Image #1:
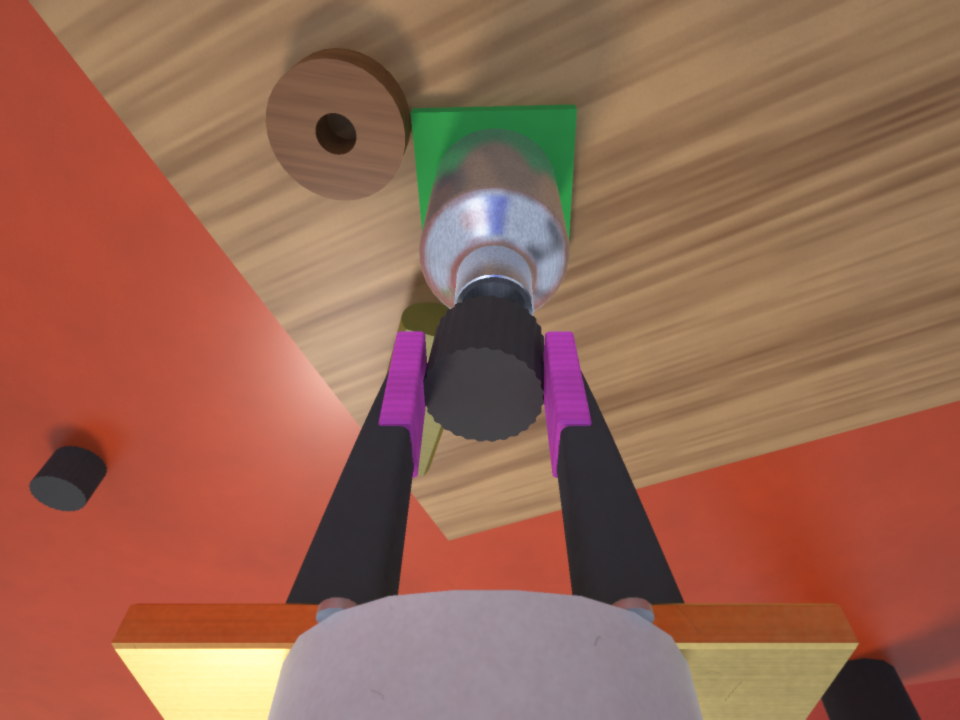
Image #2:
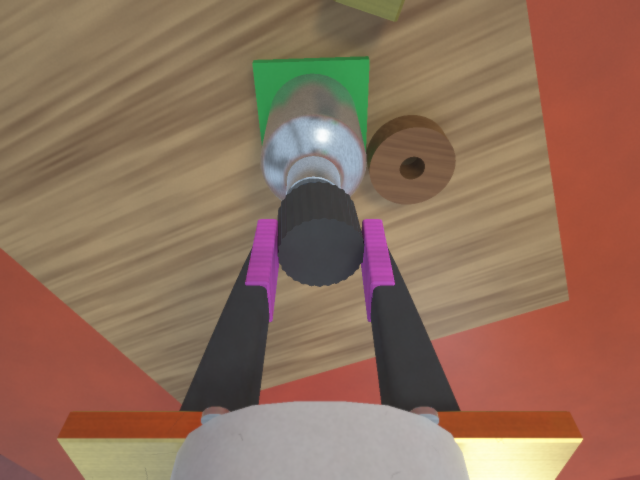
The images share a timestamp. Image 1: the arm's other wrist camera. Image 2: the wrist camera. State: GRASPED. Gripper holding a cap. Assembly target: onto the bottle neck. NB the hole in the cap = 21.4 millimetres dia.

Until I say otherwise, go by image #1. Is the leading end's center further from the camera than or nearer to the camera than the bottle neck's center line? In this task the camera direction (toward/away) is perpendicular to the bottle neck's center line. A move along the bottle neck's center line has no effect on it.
Further
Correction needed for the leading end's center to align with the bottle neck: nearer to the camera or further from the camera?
Nearer
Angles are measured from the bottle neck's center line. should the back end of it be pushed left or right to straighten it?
right
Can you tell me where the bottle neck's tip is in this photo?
(493, 310)
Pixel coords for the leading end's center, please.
(489, 342)
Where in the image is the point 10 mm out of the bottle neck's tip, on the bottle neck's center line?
(493, 332)
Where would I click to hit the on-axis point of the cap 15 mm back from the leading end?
(484, 380)
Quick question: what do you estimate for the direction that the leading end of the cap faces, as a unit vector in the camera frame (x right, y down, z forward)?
[0.08, -0.59, 0.80]
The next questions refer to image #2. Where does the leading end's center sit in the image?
(316, 216)
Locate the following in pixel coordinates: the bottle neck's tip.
(313, 202)
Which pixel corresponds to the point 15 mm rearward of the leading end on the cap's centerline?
(320, 242)
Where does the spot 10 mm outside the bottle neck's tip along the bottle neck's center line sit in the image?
(314, 217)
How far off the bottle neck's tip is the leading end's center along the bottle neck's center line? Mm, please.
11.7 mm
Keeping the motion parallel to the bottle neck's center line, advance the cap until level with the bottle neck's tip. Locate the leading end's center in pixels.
(316, 198)
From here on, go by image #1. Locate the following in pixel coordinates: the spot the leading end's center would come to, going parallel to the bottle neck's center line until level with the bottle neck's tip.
(489, 316)
